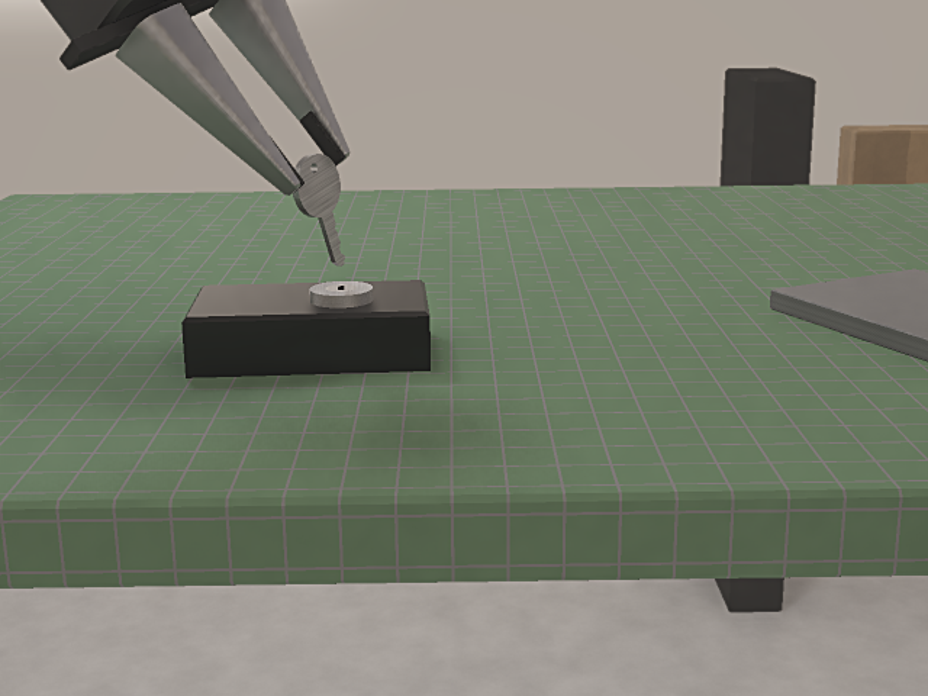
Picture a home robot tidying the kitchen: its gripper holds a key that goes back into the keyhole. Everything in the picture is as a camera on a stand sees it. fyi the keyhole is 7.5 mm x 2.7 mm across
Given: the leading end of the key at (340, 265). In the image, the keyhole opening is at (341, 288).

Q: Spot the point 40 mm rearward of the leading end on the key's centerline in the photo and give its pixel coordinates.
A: (313, 175)

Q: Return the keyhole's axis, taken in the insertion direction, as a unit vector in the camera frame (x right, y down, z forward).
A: [0.01, 0.96, 0.28]

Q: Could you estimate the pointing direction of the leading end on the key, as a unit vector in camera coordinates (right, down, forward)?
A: [0.23, 0.88, 0.42]

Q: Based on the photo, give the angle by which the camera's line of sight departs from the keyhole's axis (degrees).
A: 77°

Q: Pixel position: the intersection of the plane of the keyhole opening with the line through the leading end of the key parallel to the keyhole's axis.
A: (341, 288)

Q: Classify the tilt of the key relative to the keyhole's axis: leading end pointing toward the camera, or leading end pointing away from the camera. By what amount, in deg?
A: away, 8°

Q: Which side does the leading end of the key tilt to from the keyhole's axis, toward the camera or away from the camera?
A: away

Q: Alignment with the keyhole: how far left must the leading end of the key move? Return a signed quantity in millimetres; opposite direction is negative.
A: 0.1

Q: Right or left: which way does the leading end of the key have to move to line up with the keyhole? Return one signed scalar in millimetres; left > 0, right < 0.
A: 0.1

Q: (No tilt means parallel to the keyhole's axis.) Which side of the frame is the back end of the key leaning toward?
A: Left

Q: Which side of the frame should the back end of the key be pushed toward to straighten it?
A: Right

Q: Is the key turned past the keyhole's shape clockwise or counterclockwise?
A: clockwise

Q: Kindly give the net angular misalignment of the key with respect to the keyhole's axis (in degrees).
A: 16°
